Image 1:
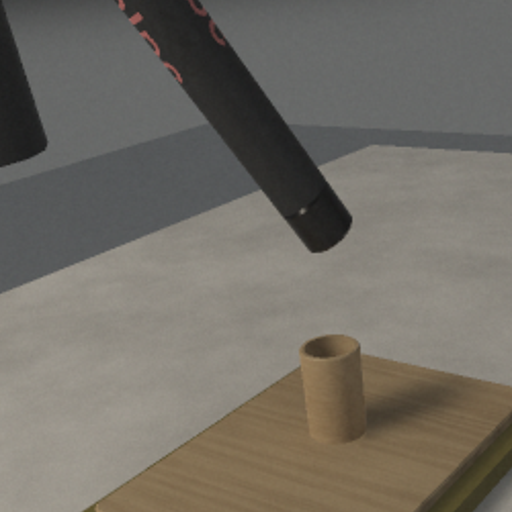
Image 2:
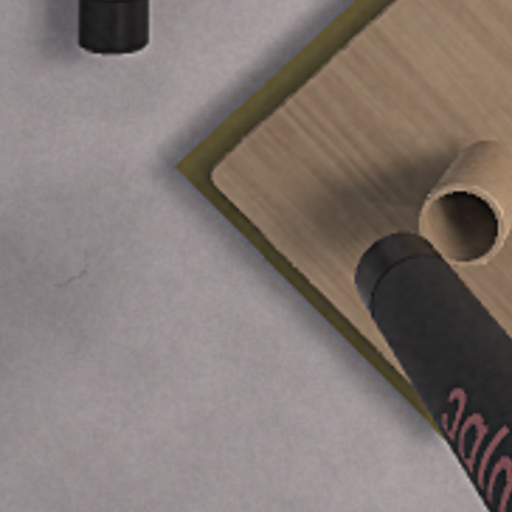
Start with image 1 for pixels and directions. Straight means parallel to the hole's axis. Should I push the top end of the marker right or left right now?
Right
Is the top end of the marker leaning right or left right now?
Left
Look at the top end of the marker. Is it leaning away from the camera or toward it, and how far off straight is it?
Toward the camera, 8 degrees
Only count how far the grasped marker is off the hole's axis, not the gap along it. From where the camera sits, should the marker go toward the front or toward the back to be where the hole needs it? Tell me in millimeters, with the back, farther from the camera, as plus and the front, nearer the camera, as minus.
+5 mm
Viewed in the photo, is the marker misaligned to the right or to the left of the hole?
Right
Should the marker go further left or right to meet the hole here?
left
